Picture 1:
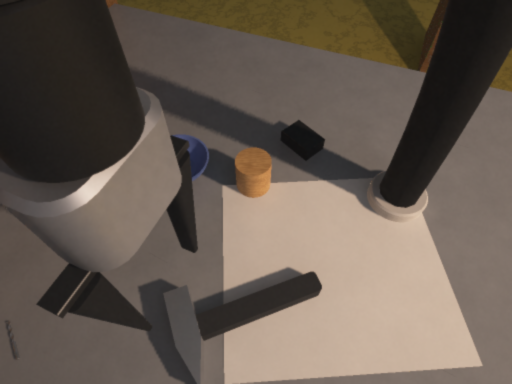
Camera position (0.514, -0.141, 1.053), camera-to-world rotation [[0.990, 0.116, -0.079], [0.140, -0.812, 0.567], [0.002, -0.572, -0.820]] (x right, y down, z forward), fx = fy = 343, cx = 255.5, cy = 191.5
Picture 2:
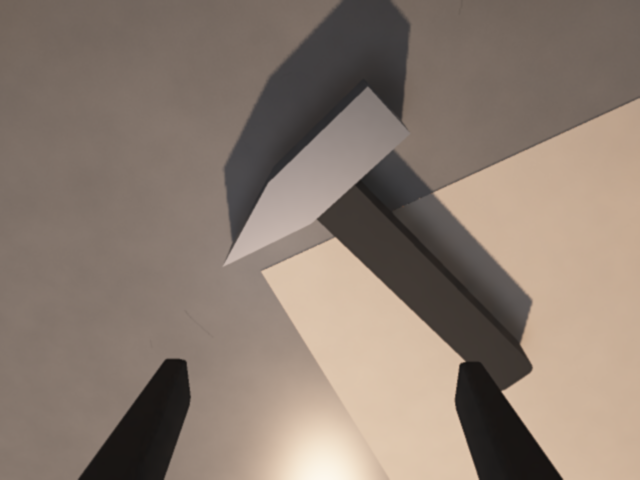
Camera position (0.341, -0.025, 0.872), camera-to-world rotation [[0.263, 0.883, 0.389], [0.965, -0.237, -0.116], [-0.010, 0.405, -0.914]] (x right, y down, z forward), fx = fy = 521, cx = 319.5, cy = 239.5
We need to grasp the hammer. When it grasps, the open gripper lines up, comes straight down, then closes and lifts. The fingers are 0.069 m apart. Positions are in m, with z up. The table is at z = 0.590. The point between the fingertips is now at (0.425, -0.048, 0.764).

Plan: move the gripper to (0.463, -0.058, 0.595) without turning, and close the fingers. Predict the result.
A finger hits the hammer on the way in.
